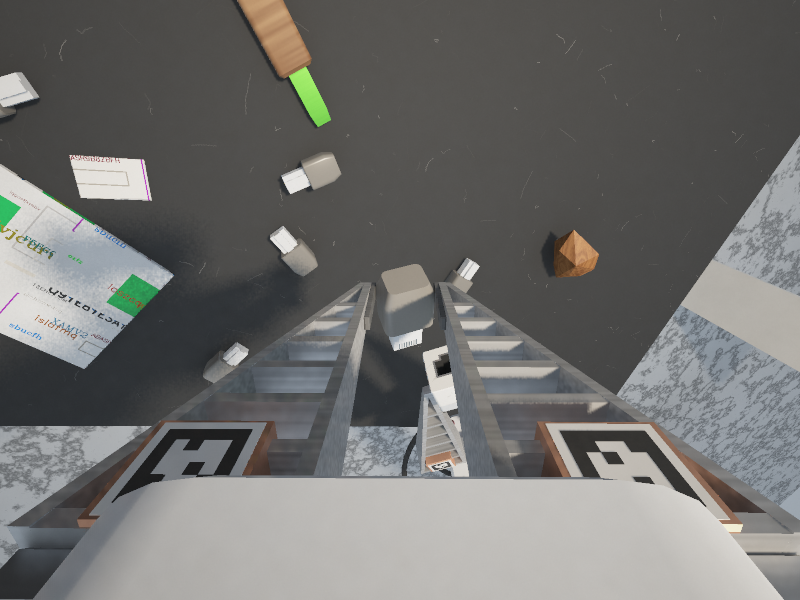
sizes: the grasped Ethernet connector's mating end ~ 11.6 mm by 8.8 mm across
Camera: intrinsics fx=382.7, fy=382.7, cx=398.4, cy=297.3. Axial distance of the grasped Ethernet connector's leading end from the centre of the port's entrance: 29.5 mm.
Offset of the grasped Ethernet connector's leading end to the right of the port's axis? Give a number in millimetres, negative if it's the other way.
-12

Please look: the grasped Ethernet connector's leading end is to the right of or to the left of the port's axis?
Left

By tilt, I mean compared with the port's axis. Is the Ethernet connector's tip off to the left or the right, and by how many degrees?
The left, 15.9°

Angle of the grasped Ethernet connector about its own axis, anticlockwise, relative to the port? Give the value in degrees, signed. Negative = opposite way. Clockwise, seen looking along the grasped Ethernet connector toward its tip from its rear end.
+9.7
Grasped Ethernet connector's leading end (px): (405, 340)
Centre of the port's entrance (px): (449, 365)
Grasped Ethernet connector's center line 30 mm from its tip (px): (405, 291)
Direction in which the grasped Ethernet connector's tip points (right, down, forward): [0.01, 0.65, 0.76]
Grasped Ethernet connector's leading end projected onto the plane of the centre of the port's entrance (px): (422, 373)
